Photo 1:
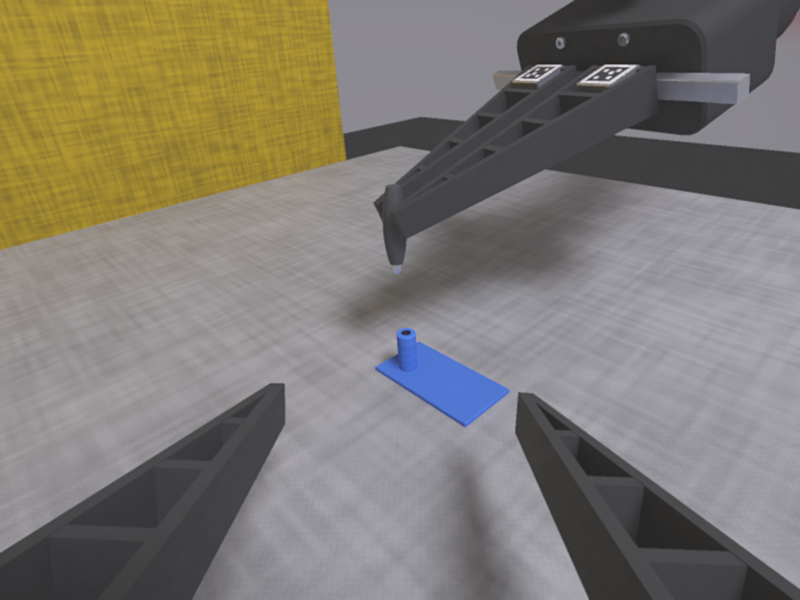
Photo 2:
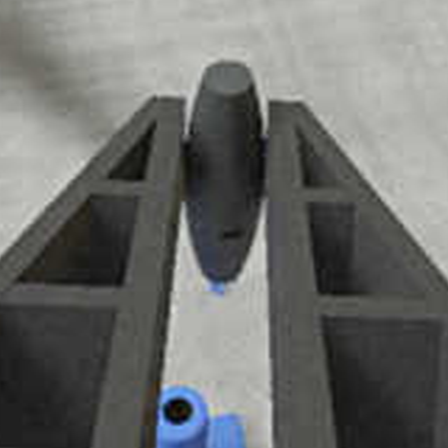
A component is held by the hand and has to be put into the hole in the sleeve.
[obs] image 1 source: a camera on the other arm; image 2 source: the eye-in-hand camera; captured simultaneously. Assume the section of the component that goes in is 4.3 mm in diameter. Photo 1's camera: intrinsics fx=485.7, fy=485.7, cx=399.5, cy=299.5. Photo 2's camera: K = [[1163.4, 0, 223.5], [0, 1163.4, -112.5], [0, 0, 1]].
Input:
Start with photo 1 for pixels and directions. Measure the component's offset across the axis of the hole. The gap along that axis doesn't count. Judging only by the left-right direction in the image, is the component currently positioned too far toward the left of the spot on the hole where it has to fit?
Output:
Yes
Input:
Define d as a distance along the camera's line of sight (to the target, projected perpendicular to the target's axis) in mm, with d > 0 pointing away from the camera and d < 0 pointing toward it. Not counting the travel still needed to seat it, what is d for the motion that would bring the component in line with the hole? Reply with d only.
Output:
-5.5
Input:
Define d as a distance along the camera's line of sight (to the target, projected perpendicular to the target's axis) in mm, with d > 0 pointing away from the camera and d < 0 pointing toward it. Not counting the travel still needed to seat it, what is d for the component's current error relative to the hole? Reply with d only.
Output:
5.5
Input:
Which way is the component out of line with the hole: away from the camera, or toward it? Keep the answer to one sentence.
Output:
It is out of line away from the camera.
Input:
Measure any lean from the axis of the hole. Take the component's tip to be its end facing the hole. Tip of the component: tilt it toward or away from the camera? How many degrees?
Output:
Away, 1.9°
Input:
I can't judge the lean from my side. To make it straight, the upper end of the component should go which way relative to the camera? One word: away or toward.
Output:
toward
